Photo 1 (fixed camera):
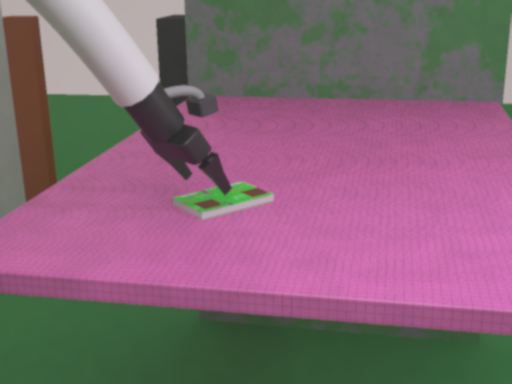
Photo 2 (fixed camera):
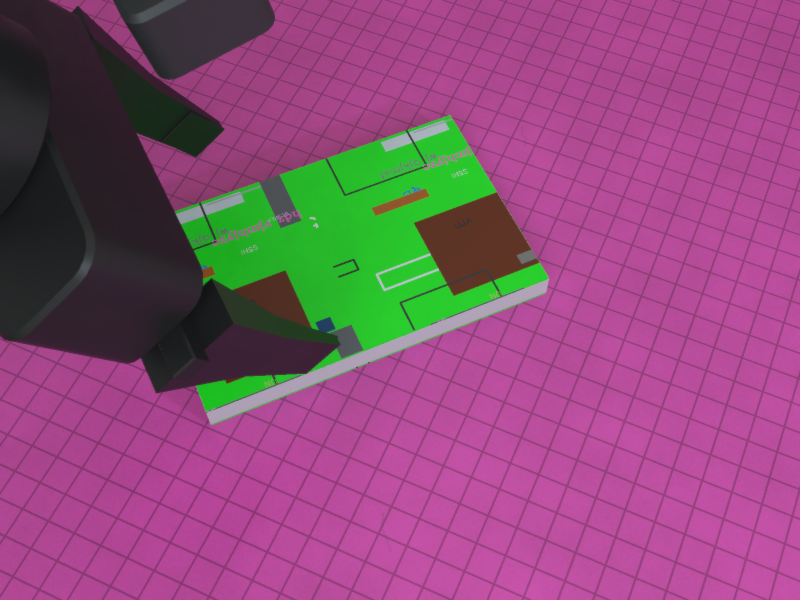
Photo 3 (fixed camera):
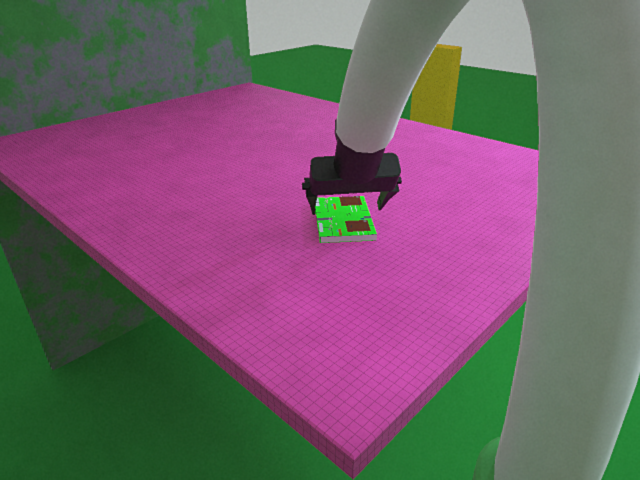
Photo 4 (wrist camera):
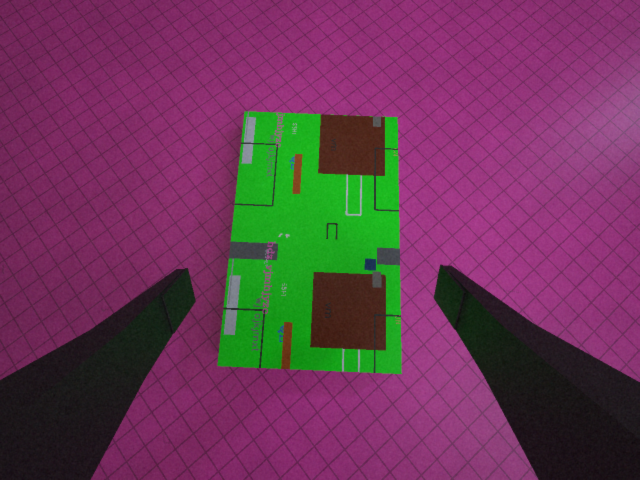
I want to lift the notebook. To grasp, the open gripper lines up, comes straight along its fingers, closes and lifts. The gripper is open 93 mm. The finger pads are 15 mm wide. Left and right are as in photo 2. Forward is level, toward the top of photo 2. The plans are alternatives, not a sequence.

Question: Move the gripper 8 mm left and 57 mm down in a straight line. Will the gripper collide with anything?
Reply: Yes

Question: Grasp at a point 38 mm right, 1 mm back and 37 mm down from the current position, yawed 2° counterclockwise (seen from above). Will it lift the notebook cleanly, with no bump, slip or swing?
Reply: No.

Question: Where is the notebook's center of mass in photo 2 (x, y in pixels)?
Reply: [339, 259]

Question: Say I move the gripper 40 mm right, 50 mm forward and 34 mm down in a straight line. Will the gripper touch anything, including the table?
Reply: Yes.

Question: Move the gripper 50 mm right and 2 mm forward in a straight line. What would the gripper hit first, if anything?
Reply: Nothing

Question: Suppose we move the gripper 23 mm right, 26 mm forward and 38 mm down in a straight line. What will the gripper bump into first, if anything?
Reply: The notebook

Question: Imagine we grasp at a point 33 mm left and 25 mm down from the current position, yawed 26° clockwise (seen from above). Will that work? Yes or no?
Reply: No

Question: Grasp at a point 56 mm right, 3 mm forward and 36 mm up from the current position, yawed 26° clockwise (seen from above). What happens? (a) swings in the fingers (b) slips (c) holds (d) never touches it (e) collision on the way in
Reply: d

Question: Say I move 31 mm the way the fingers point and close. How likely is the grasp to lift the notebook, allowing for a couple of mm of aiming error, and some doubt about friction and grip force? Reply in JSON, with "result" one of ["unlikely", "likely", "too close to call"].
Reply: {"result": "likely"}

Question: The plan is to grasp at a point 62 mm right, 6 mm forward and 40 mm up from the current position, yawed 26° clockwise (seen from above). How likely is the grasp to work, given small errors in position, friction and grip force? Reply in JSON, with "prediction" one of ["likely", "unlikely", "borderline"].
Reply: {"prediction": "unlikely"}
